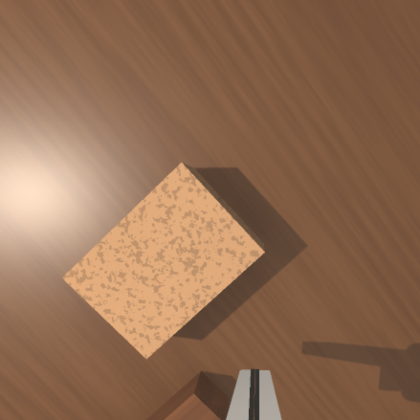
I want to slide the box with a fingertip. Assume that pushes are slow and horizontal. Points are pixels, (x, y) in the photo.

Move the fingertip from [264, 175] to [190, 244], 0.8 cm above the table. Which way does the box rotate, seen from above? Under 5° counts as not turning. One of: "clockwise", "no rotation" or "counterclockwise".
no rotation
